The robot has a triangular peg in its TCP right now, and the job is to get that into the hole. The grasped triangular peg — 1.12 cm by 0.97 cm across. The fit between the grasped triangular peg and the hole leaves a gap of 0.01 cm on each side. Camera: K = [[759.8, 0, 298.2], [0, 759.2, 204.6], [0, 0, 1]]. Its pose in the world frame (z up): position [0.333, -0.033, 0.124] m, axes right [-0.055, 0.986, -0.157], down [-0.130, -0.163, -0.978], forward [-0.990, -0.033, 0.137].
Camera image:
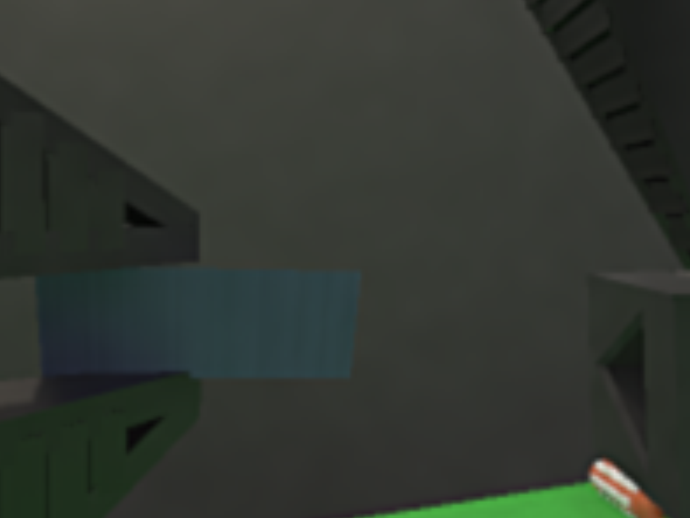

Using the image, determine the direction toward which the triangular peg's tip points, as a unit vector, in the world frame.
[-0.15, 0.97, -0.17]

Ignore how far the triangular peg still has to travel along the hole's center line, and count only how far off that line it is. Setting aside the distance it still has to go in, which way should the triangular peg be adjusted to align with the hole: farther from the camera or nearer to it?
Nearer

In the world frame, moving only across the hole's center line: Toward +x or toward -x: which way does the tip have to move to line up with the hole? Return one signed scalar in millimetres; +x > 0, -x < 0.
+6.4

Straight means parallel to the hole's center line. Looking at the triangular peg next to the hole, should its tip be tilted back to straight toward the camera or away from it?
Its tip should be tilted back toward the camera.

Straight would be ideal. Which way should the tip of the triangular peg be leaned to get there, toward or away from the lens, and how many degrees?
Toward the lens, 9°

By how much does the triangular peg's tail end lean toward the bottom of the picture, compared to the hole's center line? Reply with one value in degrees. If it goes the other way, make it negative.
-2

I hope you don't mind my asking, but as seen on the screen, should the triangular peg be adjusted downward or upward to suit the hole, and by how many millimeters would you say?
Downward, 6.8 mm

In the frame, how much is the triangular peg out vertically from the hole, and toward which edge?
6.8 mm, toward the top edge

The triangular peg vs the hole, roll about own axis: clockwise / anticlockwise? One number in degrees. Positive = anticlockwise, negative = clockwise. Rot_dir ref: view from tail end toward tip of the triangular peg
-22

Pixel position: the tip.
(350, 309)

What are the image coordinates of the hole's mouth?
(626, 382)

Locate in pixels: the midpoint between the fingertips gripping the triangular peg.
(187, 312)

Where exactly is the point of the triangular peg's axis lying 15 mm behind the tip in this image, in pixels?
(192, 306)

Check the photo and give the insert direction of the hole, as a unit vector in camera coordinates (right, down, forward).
[1.00, -0.03, -0.05]

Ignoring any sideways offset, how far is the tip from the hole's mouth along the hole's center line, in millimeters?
23.1 mm

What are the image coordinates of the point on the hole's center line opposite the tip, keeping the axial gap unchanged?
(353, 386)

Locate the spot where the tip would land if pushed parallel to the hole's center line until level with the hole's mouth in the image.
(596, 304)
